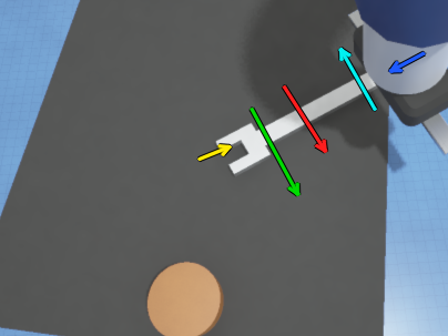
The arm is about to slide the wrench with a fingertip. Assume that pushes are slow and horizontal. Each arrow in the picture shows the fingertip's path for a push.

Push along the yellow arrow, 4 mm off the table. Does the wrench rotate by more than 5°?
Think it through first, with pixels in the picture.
The push goes from [199, 159] to [229, 146].
In the picture, it goes mostly right.
The center of mass is at [306, 115].
The push's line passes through the center of mass.
Pushing right, through the center of mass, slides it with almost no turn.
Answer: No
